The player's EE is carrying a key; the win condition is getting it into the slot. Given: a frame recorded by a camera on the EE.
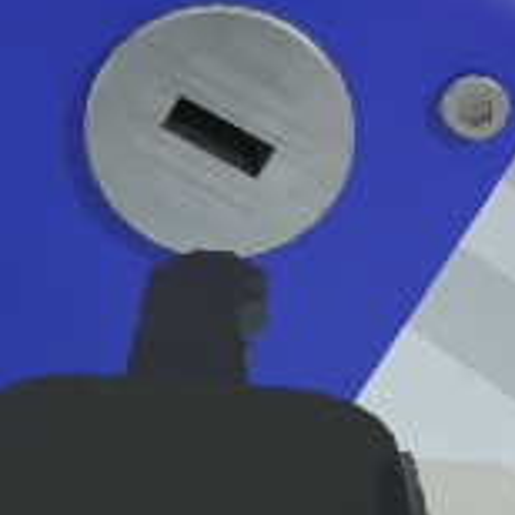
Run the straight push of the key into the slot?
Not yet. Tilt the key's back end 2.7 degrees right and 3.6 degrees toward the camera, pivoting on its tip. Turn it 28.2 degrees clockwise, as seen from its back end. Then guide it straight in.
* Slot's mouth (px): (218, 137)
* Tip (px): (213, 266)
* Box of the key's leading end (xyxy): [195, 249, 231, 284]
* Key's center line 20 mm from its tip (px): (186, 415)
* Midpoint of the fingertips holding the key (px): (166, 486)
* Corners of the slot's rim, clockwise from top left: (180, 94), (276, 147), (256, 179), (160, 126)
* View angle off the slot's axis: 20.7 degrees
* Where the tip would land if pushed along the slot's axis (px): (223, 140)
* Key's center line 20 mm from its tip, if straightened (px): (203, 399)
